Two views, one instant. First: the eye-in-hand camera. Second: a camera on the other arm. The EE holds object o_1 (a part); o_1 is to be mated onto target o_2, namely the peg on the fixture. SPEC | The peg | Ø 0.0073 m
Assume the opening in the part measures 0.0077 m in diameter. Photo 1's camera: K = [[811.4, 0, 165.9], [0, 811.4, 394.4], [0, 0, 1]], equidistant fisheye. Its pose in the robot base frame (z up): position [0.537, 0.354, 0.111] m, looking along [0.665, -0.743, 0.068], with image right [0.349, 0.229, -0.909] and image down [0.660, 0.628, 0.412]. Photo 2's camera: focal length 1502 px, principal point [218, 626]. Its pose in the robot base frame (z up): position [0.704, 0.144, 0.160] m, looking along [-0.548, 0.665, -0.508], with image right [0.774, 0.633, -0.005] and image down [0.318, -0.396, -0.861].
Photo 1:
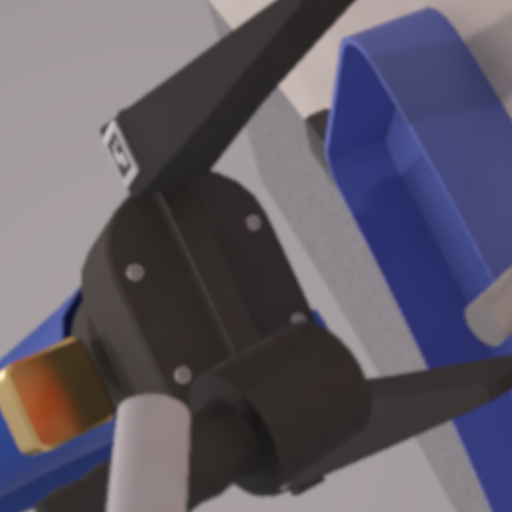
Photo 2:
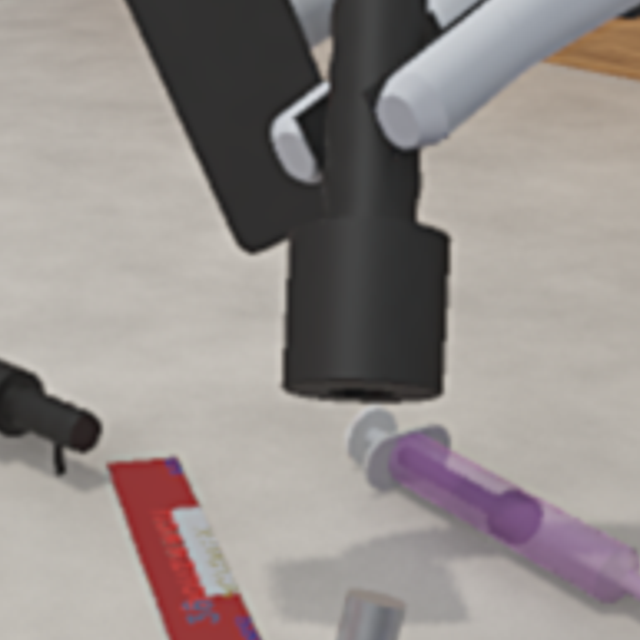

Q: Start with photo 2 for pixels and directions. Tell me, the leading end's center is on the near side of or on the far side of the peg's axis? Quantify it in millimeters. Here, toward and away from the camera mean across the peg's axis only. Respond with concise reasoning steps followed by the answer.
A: Photo 2: leading end at [361, 393], peg at [377, 598]
Photo 1: leading end at [324, 379], peg at [484, 325]
Let g be the gap along the axis, d the offset away from photo 2's camera, and s the offset to the right in photo 2
s ≈ -7.4 mm
In photo 2 it looks 21.6 mm out along the axis: 0.98 g + 0.2 d = 21.6
In photo 1 it looks 21.5 mm out along the axis: 0.85 g - 0.48 d + 0.22 s = 21.5
Solving: g = 23.4 mm, d = -6.7 mm
Answer: 6.7 mm to the near side
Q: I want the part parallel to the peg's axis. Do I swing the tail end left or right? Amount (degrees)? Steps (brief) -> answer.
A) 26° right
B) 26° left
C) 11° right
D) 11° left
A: Leading end at [361, 393]
30 mm back along its center line: [375, 121]
If it were straight, that would be at [430, 115]
The difference has a component of 54.2 px left
At about 9.24 px/mm, that's 54.2 / 9.24 = 5.9 mm
Its tail end leans asin(5.9 / 30) = 11° that way, so its leading end points right
Answer: C
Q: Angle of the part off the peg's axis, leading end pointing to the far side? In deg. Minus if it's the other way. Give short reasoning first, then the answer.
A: If it were straight, the part would be seen about 86° from end-on
It's seen about 98° from end-on
Its tail end leans 98 - 86 = 12° to the far side, so its leading end points to the near side
Answer: -12
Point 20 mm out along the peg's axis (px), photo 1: [392, 409]
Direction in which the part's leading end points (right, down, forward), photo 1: [0.79, -0.44, 0.43]
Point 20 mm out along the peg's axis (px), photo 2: [419, 433]
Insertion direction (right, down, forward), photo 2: [-0.22, 0.95, 0.24]
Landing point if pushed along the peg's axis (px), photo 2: [312, 594]
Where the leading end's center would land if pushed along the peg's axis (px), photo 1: [434, 285]
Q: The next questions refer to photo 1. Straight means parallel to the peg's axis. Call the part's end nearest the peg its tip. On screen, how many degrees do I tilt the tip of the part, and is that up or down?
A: 6°, up
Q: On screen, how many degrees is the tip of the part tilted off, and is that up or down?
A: 6°, down
